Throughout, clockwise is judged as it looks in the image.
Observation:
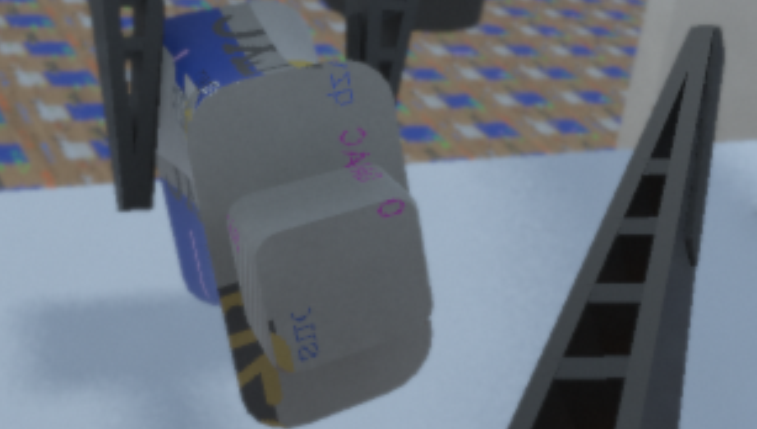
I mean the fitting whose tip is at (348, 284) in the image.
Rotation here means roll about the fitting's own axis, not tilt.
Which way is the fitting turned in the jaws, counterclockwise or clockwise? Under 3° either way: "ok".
Counterclockwise
